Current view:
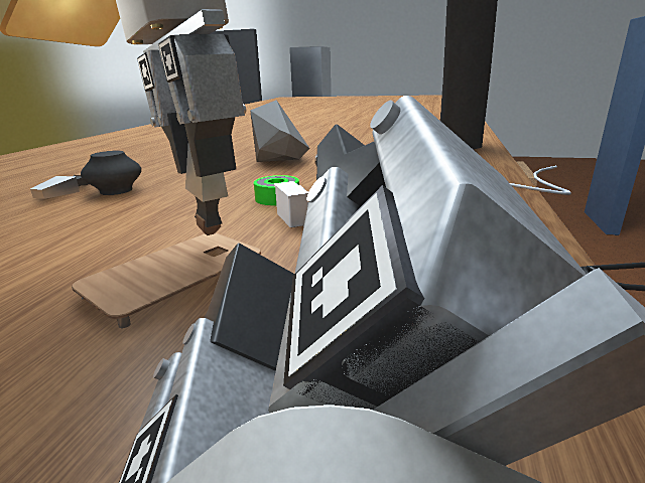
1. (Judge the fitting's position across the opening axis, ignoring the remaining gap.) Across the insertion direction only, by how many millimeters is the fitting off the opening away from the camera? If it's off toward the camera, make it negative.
+9.2 mm
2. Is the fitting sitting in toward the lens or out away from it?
out
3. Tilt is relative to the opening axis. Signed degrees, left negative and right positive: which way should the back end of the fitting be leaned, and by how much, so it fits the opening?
-4°
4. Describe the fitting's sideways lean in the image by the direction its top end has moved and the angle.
Right, 4°
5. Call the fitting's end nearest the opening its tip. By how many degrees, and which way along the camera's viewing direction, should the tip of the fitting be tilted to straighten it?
6° toward the camera
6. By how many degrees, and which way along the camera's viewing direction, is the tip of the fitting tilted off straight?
6° away from the camera
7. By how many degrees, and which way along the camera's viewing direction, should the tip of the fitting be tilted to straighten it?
6° toward the camera
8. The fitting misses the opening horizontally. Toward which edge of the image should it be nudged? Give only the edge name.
right
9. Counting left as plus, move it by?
-2.2 mm
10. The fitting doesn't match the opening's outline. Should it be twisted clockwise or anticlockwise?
anticlockwise
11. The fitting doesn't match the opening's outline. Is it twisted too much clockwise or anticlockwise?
clockwise
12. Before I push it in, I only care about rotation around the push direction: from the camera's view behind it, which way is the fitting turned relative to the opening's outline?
Clockwise
